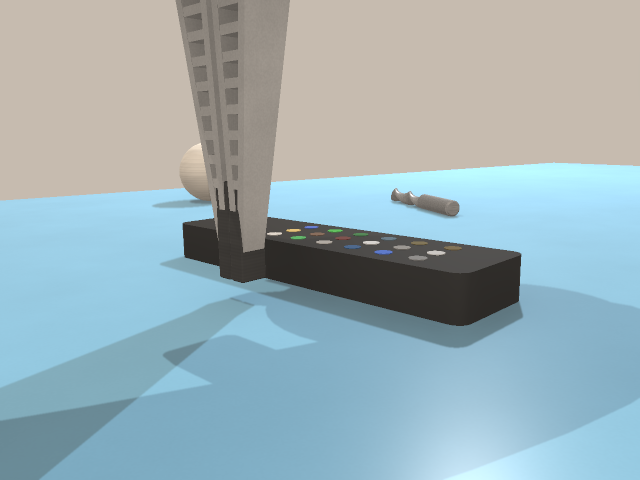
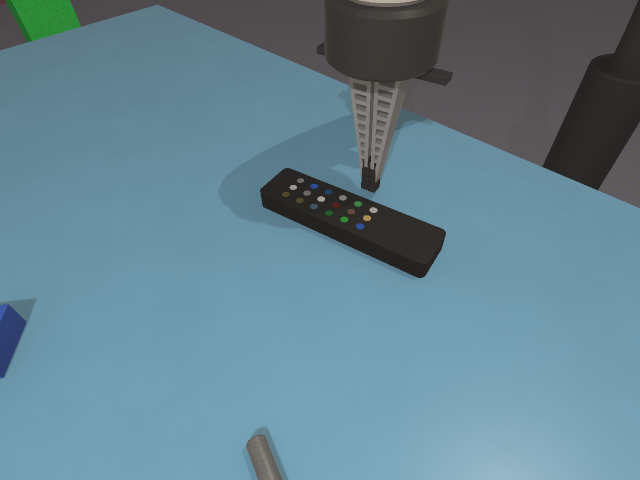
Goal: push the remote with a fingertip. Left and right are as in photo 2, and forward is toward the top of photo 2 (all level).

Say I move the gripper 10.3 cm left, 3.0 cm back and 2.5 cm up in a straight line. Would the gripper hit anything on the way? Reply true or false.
true
